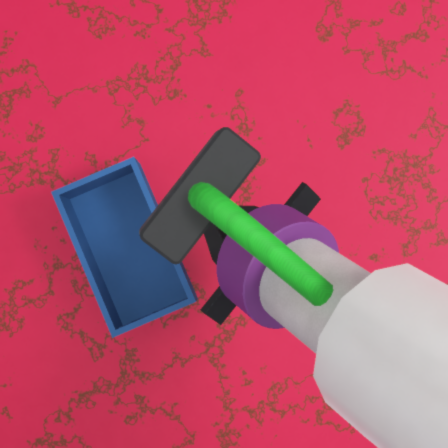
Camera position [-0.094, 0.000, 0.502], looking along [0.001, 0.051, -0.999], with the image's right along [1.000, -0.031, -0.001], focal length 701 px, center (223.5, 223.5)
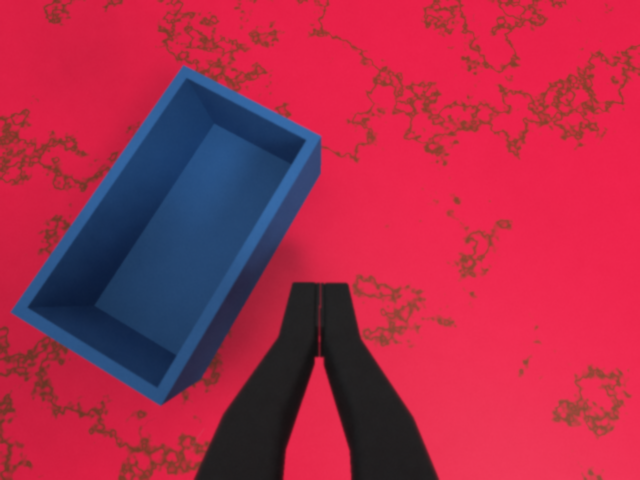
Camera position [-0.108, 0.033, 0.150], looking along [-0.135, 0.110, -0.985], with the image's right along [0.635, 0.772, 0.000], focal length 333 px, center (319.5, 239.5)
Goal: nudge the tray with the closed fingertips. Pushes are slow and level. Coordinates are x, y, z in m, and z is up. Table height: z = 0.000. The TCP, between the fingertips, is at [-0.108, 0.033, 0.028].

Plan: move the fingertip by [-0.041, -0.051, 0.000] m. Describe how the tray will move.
It slides, and turns clockwise by about 35° (seen from above).

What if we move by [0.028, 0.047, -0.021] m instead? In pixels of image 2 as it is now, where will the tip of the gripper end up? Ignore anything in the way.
[446, 277]
